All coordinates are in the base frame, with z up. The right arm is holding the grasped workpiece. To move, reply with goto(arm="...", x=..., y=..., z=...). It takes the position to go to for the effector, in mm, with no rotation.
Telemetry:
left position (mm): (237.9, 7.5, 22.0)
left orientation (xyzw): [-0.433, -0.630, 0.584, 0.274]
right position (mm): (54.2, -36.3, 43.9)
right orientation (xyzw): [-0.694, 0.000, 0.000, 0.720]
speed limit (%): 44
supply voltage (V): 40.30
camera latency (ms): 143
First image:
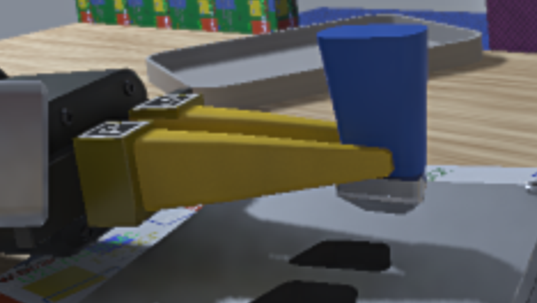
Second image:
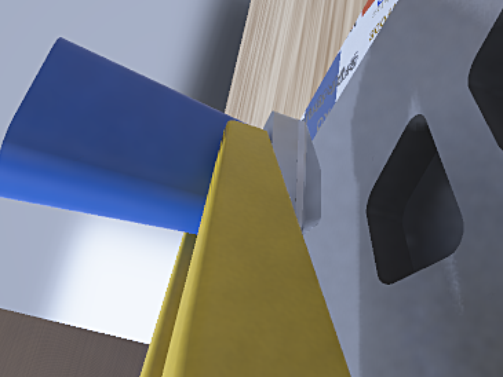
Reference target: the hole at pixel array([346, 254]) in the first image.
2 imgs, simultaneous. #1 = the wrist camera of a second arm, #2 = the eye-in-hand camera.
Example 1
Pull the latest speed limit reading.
44%
